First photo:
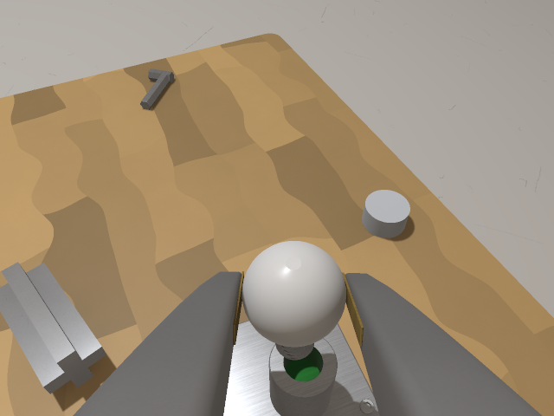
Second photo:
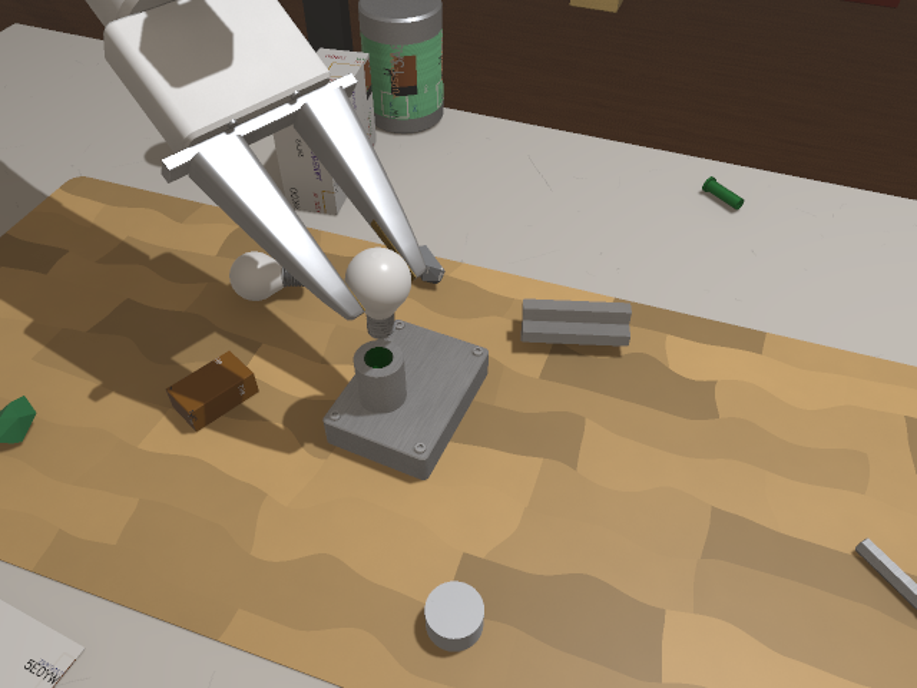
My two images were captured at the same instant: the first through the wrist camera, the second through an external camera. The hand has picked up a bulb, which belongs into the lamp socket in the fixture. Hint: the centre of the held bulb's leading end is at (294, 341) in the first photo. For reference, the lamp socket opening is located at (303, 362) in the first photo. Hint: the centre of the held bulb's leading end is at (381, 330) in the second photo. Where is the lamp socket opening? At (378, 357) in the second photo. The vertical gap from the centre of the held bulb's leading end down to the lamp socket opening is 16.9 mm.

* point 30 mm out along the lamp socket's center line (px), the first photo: (306, 323)
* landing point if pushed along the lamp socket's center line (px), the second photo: (383, 353)
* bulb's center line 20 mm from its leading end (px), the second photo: (379, 300)
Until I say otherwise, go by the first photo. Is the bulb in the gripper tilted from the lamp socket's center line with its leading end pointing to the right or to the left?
right
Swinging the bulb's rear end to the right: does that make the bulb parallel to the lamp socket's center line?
yes
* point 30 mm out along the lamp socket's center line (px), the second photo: (373, 315)
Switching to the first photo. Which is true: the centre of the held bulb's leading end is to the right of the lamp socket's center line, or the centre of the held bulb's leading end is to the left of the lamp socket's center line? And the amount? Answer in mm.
3.6 mm left
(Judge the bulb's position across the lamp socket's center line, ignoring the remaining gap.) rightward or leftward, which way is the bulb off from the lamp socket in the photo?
leftward
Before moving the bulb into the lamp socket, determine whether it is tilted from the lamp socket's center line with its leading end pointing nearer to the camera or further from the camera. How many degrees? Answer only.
0 degrees
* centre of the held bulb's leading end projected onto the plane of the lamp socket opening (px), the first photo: (293, 362)
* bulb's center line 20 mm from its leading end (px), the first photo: (294, 312)
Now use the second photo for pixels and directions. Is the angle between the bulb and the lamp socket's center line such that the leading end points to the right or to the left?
left
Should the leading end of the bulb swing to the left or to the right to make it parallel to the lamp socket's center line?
right
